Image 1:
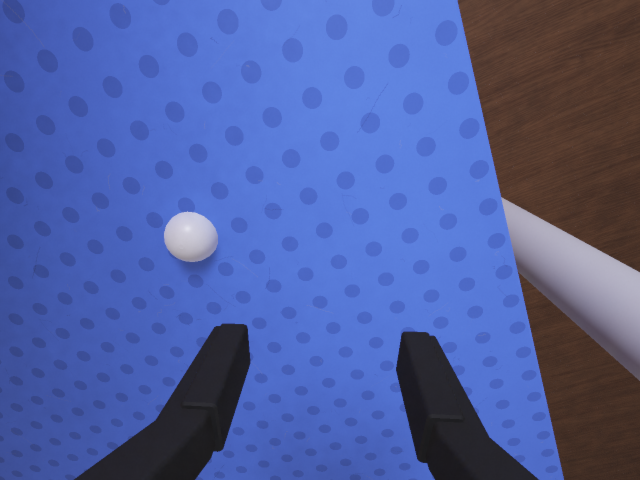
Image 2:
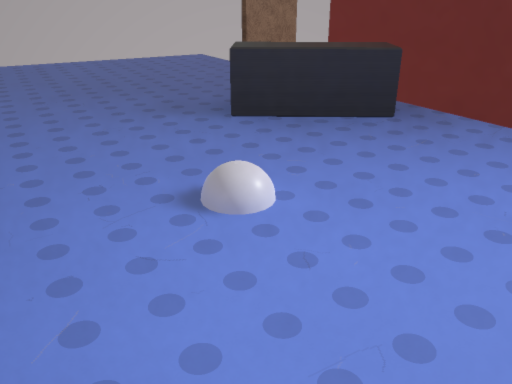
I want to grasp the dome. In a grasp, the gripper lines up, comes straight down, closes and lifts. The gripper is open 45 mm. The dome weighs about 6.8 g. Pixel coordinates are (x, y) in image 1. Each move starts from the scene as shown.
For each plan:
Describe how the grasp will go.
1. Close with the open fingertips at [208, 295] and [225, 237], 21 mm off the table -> The fingers miss it, and close on air.
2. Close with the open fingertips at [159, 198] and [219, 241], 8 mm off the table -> It slips out of the fingers as they lift.
